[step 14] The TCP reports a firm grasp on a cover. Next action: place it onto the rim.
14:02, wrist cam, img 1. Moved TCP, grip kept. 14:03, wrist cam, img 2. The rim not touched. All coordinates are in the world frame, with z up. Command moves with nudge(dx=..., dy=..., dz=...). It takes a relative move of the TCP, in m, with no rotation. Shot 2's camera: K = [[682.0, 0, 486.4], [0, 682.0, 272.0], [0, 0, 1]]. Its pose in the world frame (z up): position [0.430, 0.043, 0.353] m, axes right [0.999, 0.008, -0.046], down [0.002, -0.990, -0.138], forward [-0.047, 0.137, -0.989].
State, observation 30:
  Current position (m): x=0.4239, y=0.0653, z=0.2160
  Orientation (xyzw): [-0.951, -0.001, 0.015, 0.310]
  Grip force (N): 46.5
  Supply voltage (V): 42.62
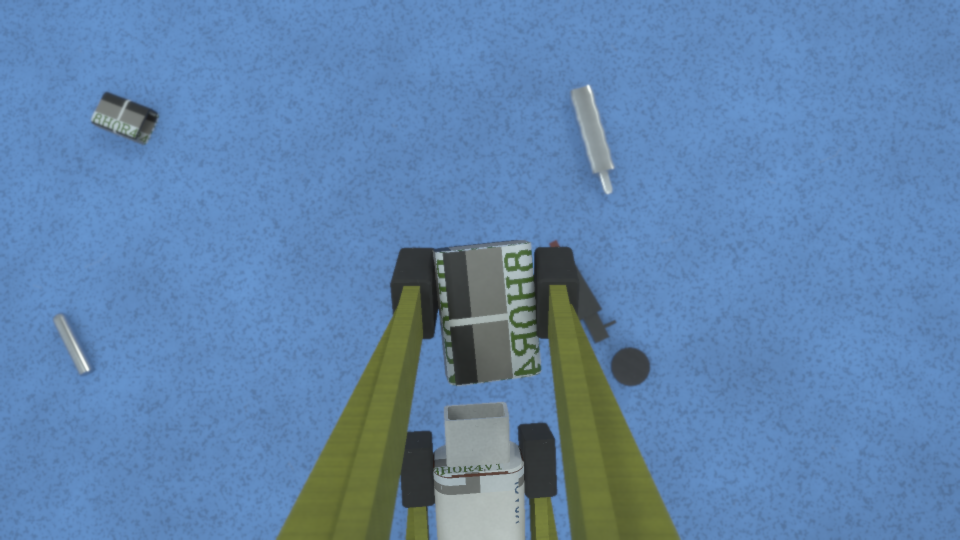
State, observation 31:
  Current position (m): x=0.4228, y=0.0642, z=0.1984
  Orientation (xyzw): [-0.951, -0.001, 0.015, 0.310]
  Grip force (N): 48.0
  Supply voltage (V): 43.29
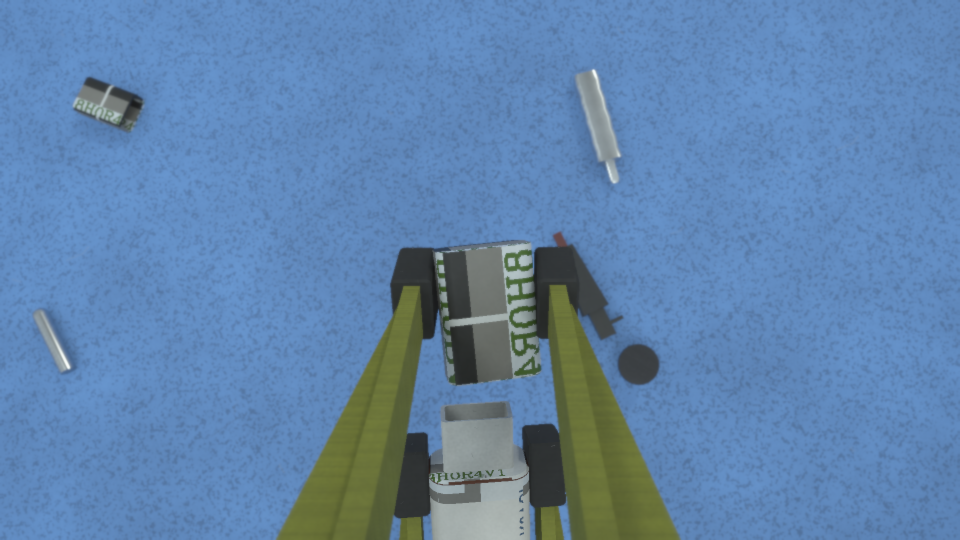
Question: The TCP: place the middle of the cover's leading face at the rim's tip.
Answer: nudge(dx=-0.0044, dy=-0.0089, dz=-0.0111)

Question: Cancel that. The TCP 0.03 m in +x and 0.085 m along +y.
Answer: nudge(dx=0.0300, dy=0.0850, dz=0.0000)

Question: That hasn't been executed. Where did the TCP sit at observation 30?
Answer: x=0.4239, y=0.0653, z=0.2160
